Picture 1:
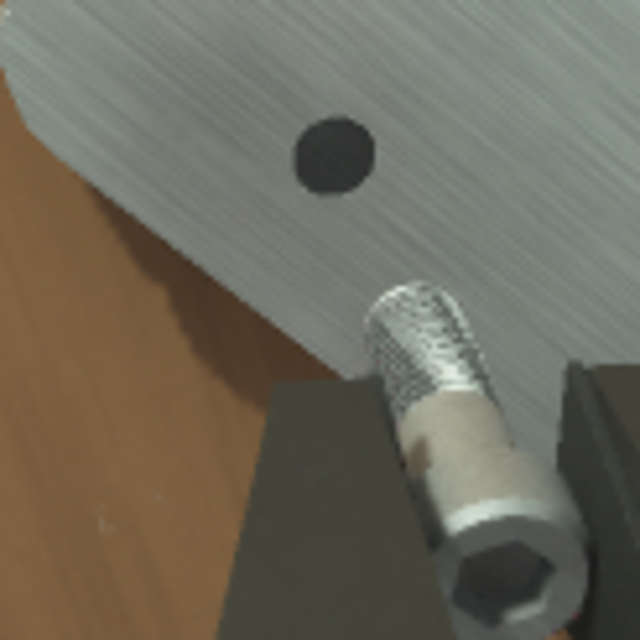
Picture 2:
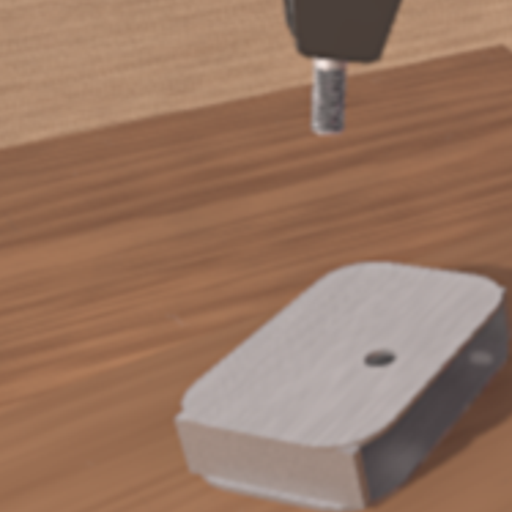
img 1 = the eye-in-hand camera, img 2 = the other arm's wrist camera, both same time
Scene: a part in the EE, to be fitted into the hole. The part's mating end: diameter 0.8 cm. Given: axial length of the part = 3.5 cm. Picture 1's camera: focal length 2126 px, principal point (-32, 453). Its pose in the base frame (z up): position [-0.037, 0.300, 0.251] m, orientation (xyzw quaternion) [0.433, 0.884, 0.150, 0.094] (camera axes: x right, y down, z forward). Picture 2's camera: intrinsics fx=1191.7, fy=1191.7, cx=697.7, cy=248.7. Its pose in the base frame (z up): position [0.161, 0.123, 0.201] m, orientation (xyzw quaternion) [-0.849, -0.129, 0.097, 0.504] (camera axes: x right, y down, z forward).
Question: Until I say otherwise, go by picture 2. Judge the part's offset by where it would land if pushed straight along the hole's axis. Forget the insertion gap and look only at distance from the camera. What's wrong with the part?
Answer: Too close to the camera.

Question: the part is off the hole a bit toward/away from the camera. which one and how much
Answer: toward, 2.7 mm

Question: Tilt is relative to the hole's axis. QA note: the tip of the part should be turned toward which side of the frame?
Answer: Right

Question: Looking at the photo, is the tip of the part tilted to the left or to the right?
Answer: To the left.
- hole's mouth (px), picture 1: (335, 158)
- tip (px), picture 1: (413, 325)
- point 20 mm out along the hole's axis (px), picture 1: (359, 201)
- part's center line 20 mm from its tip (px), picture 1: (461, 463)
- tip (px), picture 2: (327, 129)
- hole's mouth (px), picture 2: (380, 358)
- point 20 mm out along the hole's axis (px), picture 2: (368, 295)
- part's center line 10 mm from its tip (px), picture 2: (329, 90)
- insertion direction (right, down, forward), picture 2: [0.03, 0.88, 0.47]
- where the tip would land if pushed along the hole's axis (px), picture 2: (373, 364)
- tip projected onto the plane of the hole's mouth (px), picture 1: (311, 139)

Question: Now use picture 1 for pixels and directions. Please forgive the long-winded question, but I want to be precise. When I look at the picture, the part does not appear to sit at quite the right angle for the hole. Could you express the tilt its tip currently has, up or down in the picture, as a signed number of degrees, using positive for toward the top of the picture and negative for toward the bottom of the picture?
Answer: +12°

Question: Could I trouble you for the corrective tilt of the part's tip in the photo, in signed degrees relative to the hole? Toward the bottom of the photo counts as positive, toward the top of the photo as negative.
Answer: +12°
